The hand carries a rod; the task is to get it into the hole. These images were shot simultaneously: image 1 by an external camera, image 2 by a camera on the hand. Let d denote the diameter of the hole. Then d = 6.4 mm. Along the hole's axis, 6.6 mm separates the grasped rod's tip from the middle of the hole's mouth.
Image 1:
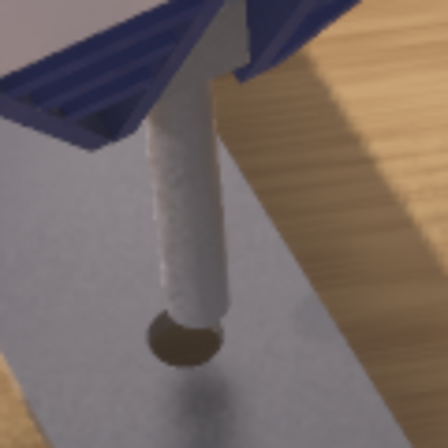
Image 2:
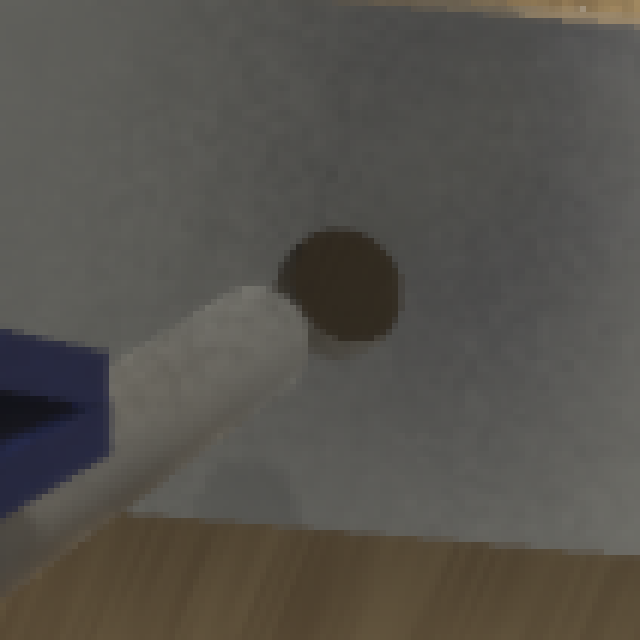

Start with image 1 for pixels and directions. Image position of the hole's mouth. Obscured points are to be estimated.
[185, 336]
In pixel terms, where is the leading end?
[198, 302]
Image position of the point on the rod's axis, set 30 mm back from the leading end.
[177, 88]
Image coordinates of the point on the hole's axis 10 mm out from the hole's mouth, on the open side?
[180, 266]
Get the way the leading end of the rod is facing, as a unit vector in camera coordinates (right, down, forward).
[0.01, 0.55, 0.83]
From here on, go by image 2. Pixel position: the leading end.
[255, 342]
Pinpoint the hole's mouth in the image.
[338, 293]
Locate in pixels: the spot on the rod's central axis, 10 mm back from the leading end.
[168, 401]
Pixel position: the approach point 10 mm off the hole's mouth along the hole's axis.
[267, 353]
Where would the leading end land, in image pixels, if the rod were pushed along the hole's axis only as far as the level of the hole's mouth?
[303, 303]
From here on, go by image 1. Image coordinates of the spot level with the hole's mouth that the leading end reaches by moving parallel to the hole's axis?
[201, 348]
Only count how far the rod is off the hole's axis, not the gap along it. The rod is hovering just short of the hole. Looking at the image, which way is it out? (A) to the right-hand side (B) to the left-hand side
A
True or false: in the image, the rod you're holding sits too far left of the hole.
False
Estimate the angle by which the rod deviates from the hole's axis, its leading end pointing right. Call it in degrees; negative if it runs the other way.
1
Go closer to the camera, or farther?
Farther.
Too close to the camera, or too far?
Too close.
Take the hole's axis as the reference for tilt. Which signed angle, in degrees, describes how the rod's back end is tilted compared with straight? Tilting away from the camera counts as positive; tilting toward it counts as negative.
-2°
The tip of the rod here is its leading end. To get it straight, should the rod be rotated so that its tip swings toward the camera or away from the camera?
Toward the camera
